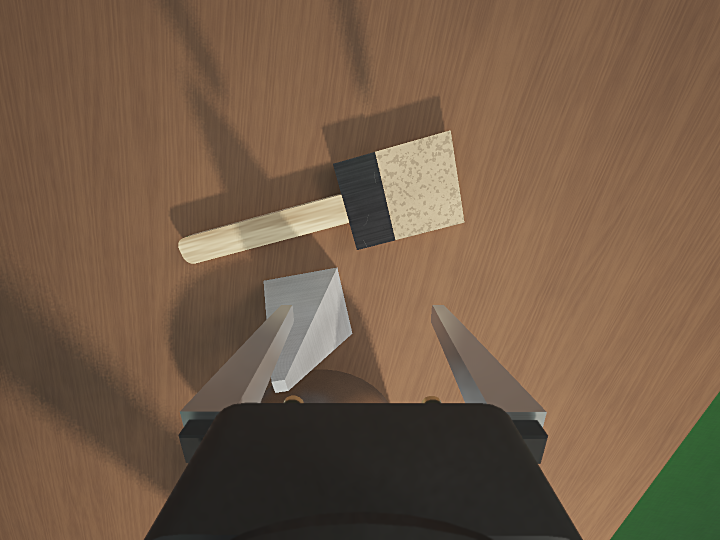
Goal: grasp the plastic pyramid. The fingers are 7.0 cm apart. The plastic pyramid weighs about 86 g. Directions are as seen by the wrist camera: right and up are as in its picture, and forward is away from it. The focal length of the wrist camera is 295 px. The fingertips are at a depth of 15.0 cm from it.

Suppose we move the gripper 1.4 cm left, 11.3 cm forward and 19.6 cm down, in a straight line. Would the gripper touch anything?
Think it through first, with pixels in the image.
Path of the gripper's tip: (362, 312) to (345, 514)
Height above the table: 6.6 cm to 2.3 cm
After 1.6 cm, a finger hits the plastic pyramid at (294, 345).
Answer: Yes
